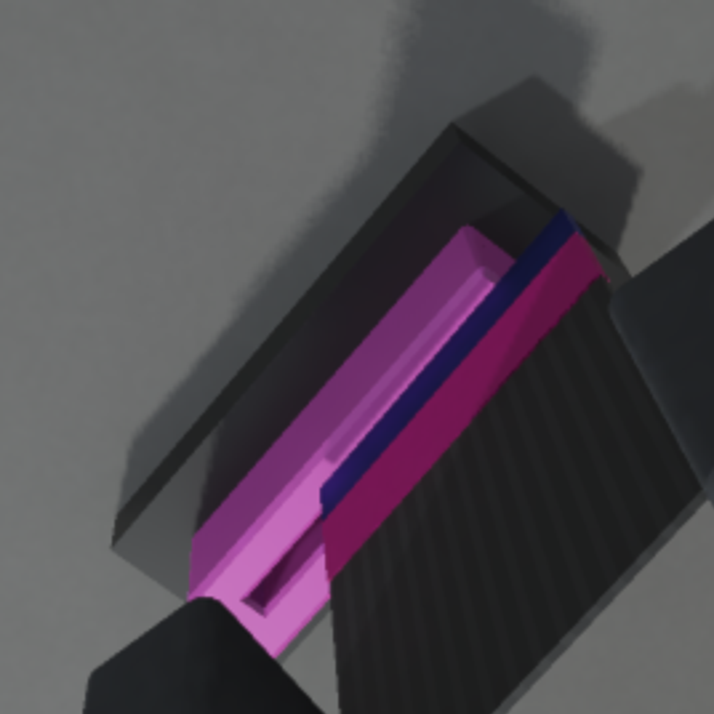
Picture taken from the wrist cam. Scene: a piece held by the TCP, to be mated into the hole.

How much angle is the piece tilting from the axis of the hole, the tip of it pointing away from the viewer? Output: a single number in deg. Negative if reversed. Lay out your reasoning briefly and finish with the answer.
If it were straight, the piece would be seen about 22° from end-on
It's seen about 22° from end-on
Its back end leans 22 - 22 = 0°
Answer: 0

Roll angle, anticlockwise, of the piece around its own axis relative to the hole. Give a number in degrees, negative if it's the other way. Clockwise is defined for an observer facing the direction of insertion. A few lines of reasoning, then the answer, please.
Across its tip, its midline runs from (326, 489) to (564, 213)
Matched to the hole, that would run from (324, 488) to (566, 215)
So it's rolled about 1° anticlockwise
Answer: 1

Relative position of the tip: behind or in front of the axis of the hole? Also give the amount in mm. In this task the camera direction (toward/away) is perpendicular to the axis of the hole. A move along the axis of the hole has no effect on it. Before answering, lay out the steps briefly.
Tip at (442, 355), hole at (373, 473)
Gap along the axis ≈ 1.1 mm
Pushed straight in, it lands at (440, 347)
Its miss has a component of 110.9 px toward the viewer
Scale that way ≈ 17.73 px/mm
Offset = 110.9 / 17.73 = 6.3 mm
Answer: In front, 6.3 mm

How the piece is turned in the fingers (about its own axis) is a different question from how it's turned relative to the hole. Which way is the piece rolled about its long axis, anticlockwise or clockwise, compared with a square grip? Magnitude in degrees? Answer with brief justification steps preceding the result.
Across its tip, its midline runs from (326, 489) to (564, 213)
Square in the fingers, that would run from (296, 462) to (594, 243)
So it's rolled about 13° anticlockwise
Answer: Anticlockwise, 13°
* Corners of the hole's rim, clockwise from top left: (487, 328), (505, 342), (264, 611), (247, 599)
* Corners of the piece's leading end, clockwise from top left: (559, 210), (569, 217), (331, 493), (321, 486)
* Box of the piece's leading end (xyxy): [321, 210, 569, 493]
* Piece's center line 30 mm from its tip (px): (526, 666)
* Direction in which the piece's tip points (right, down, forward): [0.00, -0.32, 0.95]
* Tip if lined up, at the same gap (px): (374, 482)
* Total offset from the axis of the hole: 7.8 mm
